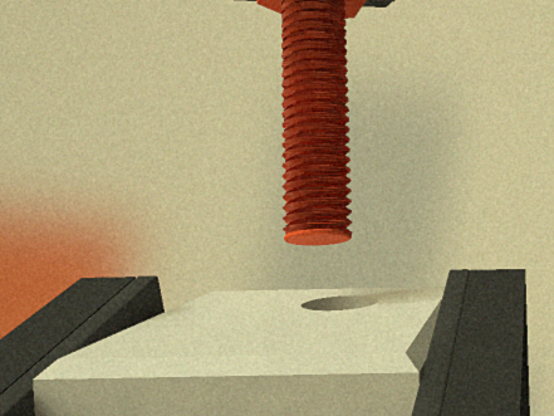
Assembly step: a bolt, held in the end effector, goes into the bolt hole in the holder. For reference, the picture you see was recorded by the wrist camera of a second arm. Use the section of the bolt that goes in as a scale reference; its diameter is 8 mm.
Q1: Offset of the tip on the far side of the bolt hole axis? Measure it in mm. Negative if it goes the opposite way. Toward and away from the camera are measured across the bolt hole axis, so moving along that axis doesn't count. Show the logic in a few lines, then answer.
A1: Tip at (318, 240), bolt hole at (340, 302)
Gap along the axis ≈ 7.4 mm
Pushed straight in, it lands at (320, 302)
Its miss has a component of 1.4 px to the far side
Scale that way ≈ 1.59 px/mm
Offset = 1.4 / 1.59 = 0.9 mm
Final answer: 0.9

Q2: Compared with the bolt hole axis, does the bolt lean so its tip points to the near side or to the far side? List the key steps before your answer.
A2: If it were straight, the bolt would be seen about 84° from end-on
It's seen about 100° from end-on
Its tail end leans 100 - 84 = 16° to the far side, so its tip points to the near side
Final answer: near side

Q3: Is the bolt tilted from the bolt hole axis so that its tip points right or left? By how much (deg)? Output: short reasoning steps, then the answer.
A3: Tip at (318, 240)
20 mm back along its center line: (315, 79)
If it were straight, that would be at (311, 67)
The difference has a component of 2.5 px right
At about 8.73 px/mm, that's 2.5 / 8.73 = 0.3 mm
Its tail end leans asin(0.3 / 20) = 1° that way, so its tip points left
Final answer: 1° left

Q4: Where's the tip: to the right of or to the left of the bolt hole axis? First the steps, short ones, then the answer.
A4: Tip at (318, 240), bolt hole at (340, 302)
Gap along the axis ≈ 7.4 mm
Pushed straight in, it lands at (320, 302)
Its miss has a component of 19.8 px left
Scale that way ≈ 8.84 px/mm
Offset = 19.8 / 8.84 = 2.2 mm
Final answer: left

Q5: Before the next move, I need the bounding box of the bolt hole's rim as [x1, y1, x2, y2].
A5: [301, 295, 378, 310]

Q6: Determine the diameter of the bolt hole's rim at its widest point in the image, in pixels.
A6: 78

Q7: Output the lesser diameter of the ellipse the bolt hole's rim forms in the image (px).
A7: 14

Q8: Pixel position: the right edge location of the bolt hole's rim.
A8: (378, 300)

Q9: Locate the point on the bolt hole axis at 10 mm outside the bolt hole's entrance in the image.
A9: (337, 217)
